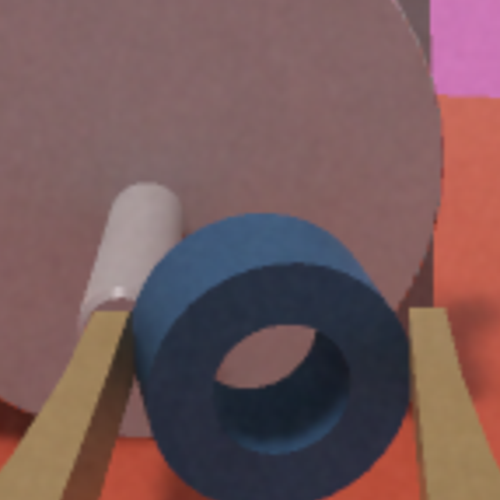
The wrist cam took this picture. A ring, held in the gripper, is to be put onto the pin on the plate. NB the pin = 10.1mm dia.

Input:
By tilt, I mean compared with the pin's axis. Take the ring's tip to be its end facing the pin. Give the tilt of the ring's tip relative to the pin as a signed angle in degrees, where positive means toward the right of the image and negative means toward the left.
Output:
-12°

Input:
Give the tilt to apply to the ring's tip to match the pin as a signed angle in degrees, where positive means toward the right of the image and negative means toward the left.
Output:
+12°

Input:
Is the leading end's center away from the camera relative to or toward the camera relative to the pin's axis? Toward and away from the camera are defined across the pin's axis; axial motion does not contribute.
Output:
Toward

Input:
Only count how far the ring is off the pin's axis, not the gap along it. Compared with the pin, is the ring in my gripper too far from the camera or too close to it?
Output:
It's too close to the camera.

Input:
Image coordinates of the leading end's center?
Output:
[253, 329]

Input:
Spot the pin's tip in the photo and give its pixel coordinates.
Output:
[121, 333]

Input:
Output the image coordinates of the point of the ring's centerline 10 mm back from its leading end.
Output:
[276, 378]

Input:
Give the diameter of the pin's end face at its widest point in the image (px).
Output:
75 px

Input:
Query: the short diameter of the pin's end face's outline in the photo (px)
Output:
69 px

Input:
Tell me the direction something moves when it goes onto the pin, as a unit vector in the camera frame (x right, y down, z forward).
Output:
[0.01, -0.26, 0.97]

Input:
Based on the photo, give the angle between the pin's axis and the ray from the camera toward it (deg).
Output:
24 deg

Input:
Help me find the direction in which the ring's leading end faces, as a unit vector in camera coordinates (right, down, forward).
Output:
[-0.19, -0.28, 0.94]

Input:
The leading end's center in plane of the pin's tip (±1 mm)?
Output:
No

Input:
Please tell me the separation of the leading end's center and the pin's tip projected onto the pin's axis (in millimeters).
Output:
24.1 mm

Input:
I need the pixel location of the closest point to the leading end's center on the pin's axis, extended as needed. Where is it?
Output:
[98, 436]

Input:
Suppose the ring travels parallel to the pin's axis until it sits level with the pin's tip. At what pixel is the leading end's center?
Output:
[253, 240]
